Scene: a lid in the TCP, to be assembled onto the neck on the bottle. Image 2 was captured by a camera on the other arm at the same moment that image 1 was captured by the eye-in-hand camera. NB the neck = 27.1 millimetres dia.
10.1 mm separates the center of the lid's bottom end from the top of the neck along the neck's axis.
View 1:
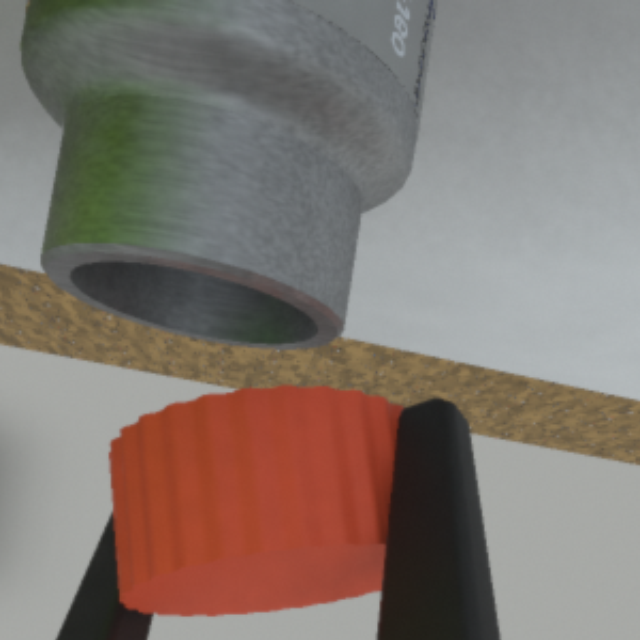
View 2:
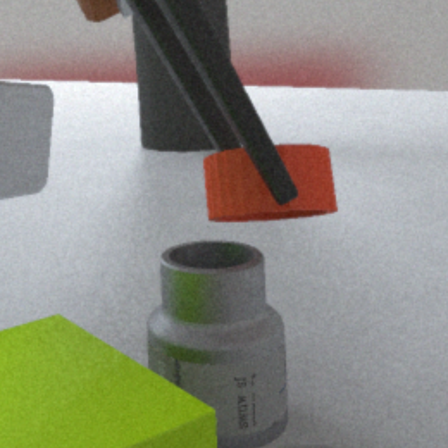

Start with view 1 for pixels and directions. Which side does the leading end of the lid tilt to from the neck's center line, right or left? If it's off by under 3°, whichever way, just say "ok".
left
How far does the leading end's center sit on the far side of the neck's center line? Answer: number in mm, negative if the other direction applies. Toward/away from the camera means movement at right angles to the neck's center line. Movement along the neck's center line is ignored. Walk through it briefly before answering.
View 1: leading end at [269, 446], neck at [199, 307]
View 2: leading end at [272, 216], neck at [211, 254]
Let g be the gap along the axis, d the offset away from view 1's camera, and s the offset to the right in view 1
s ≈ 8.9 mm
In view 1 it looks 13.0 mm out along the axis: 0.97 g + 0.25 d - 0.01 s = 13.0
In view 2 it looks 16.0 mm across the axis (right is positive): 0.79 d + 0.61 s = 16.0
Solving: g = 10.0 mm, d = 13.4 mm
So: 13.4
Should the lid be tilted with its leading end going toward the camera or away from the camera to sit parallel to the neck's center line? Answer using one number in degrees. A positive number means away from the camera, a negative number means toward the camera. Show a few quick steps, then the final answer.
If it were straight, the lid would be seen about 83° from end-on
It's seen about 70° from end-on
Its back end leans 83 - 70 = 13° toward the camera, so its leading end points away from the camera
So: -13
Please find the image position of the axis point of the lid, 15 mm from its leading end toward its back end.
[285, 578]
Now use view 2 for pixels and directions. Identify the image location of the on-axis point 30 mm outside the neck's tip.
[205, 140]
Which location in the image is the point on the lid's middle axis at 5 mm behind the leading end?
[269, 196]
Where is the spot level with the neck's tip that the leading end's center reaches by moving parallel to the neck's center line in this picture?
[273, 255]
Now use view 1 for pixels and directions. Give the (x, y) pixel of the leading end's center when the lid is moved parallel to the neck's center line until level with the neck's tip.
[283, 357]
